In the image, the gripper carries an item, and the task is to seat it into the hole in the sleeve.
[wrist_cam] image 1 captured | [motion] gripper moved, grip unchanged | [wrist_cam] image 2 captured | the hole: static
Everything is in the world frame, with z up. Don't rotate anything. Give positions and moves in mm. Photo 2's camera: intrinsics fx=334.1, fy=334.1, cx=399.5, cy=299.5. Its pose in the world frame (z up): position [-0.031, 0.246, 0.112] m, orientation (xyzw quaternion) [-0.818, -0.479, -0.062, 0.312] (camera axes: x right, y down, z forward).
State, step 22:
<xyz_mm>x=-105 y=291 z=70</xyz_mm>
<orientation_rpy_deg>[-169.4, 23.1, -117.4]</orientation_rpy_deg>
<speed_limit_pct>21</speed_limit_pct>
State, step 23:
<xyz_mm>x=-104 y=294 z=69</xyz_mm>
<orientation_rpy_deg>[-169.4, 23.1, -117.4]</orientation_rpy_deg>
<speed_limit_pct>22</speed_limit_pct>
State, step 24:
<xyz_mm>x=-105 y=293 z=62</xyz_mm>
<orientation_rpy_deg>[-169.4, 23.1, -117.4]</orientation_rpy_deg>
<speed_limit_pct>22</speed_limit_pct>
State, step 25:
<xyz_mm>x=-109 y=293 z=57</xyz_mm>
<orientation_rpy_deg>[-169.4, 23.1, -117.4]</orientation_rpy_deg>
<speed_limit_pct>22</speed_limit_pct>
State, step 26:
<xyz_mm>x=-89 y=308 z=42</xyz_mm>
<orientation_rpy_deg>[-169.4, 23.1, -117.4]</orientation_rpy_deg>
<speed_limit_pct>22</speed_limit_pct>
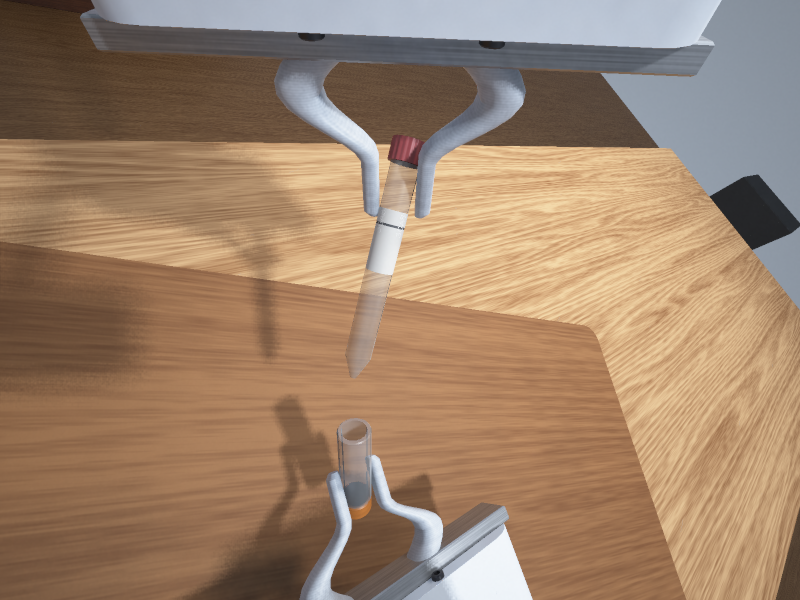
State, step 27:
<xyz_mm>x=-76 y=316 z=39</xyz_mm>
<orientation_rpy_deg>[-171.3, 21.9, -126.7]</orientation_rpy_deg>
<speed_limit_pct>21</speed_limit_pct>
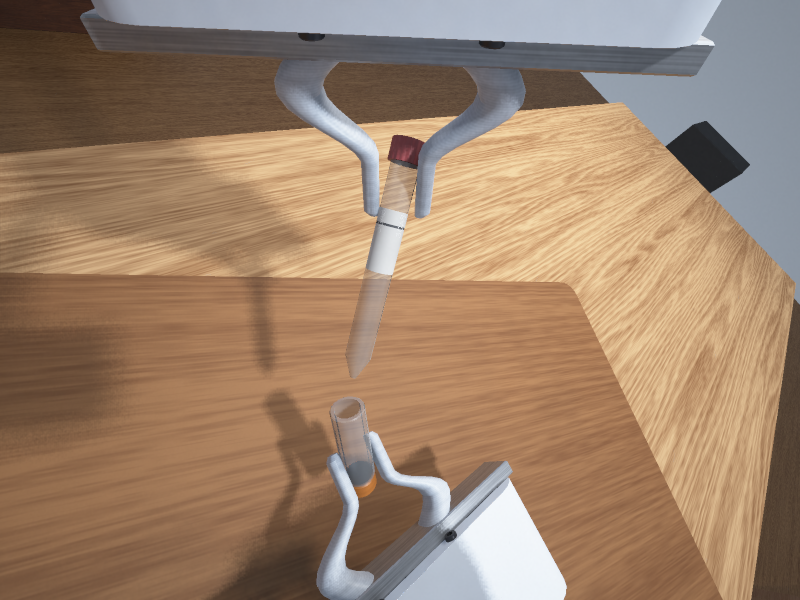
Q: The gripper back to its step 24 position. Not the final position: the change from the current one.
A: x=-29 y=-23 z=23
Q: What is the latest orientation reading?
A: [-171.3, 21.9, -126.7]
